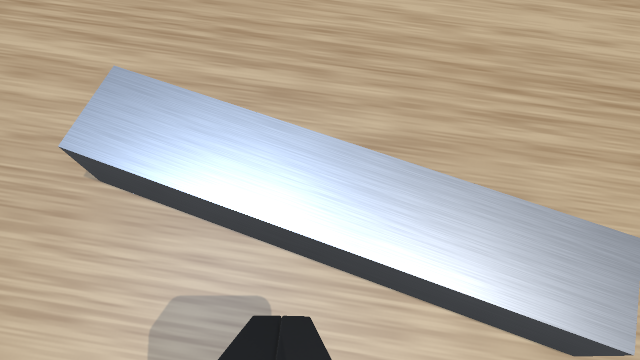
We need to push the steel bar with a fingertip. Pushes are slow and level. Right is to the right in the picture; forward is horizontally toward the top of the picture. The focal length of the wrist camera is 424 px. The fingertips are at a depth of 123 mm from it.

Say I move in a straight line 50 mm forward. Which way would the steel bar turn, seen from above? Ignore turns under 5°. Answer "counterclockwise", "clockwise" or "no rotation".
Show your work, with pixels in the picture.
The push goes from [281, 324] to [286, 169].
In the picture, it goes mostly up.
The center of mass is at [336, 206].
The push's line passes left of the center of mass.
Pushing up, left of the center of mass, turns it clockwise.
Answer: clockwise
